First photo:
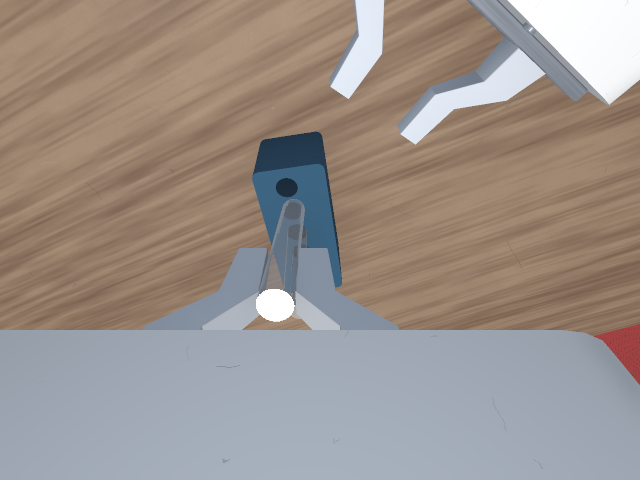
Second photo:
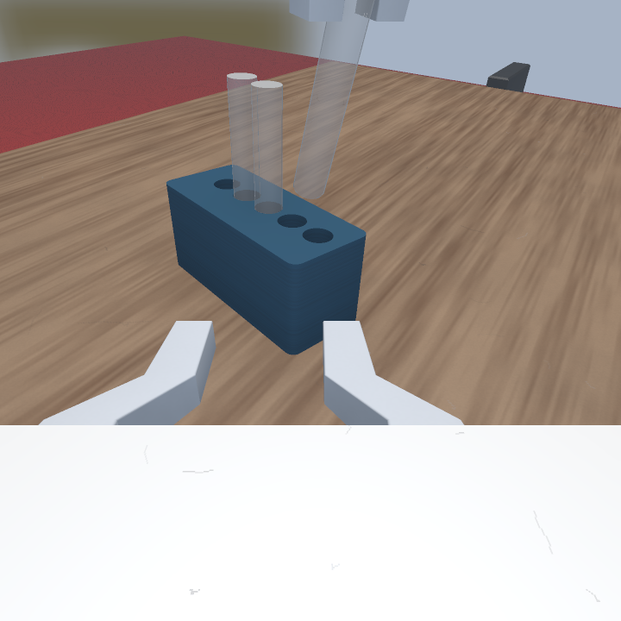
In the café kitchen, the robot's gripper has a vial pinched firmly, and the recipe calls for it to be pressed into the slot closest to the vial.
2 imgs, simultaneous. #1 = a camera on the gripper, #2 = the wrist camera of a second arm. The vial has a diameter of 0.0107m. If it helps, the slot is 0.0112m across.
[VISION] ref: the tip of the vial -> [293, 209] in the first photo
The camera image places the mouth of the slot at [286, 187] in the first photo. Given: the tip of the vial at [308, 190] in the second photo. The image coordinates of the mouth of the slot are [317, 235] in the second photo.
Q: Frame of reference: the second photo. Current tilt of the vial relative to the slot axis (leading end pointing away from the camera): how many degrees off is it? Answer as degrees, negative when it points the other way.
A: 11

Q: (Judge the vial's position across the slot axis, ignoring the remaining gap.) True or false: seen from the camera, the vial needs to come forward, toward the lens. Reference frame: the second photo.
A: False

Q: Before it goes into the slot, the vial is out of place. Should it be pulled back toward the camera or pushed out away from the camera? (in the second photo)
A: Pushed out

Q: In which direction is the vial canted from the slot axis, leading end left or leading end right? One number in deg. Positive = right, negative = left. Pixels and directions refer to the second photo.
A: -9

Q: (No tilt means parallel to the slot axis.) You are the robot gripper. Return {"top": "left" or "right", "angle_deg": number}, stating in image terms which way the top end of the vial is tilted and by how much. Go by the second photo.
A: {"top": "right", "angle_deg": 9}
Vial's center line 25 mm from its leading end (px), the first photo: [289, 229]
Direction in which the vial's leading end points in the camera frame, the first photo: [0.00, -0.40, 0.92]
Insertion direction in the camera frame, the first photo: [-0.02, -0.62, 0.78]
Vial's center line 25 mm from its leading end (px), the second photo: [324, 120]
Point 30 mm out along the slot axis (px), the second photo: [322, 152]
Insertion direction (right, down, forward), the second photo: [-0.04, 0.80, 0.60]
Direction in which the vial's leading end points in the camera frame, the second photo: [-0.20, 0.65, 0.74]
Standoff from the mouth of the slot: 17.4 mm
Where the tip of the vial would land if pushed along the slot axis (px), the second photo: [306, 236]
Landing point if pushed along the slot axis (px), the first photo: [294, 190]
